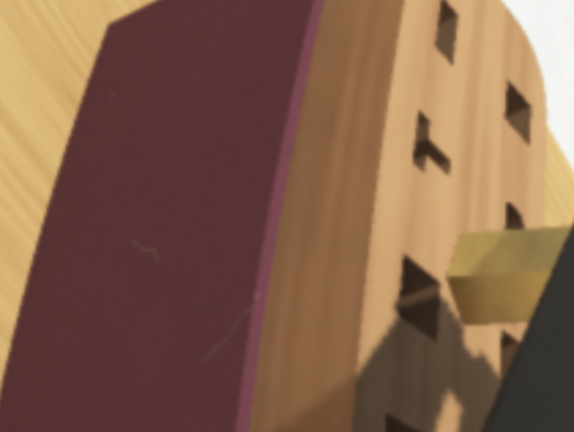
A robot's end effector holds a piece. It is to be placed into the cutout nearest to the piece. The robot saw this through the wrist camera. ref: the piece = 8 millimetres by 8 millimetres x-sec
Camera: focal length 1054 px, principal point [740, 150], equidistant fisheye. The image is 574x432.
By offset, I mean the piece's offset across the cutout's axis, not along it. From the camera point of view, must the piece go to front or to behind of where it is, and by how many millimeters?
To behind, 2 mm
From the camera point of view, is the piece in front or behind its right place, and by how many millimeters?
In front, 2 mm
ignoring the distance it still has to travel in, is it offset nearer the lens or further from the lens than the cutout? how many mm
nearer the lens, 2 mm
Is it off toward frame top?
Yes
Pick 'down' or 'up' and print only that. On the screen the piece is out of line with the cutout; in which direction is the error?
up
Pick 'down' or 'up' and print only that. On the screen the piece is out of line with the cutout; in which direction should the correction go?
down
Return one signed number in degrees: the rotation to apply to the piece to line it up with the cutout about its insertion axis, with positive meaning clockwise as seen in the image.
-20
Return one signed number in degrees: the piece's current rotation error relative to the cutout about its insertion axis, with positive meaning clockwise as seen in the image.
20
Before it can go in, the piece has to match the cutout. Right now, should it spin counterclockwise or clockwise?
counterclockwise
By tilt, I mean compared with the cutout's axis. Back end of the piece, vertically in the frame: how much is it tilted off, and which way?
10°, down
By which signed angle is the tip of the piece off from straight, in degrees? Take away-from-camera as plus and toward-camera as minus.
-9°
